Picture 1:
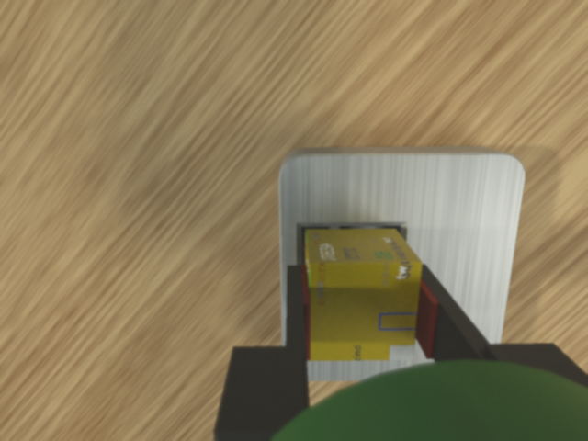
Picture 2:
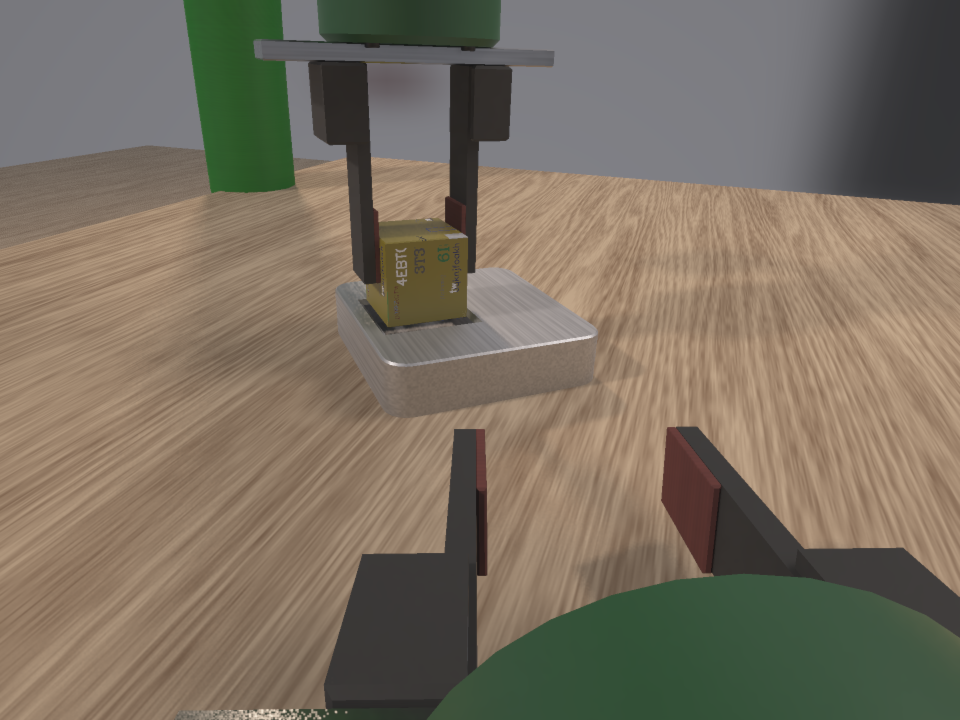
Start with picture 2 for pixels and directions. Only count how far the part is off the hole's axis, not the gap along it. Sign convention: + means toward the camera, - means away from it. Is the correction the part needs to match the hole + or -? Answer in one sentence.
The correction is +.
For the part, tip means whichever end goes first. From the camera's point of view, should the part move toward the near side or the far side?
Toward the near side.
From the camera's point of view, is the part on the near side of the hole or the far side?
The far side.
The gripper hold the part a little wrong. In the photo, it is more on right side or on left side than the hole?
Left side
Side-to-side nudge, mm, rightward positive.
1 mm
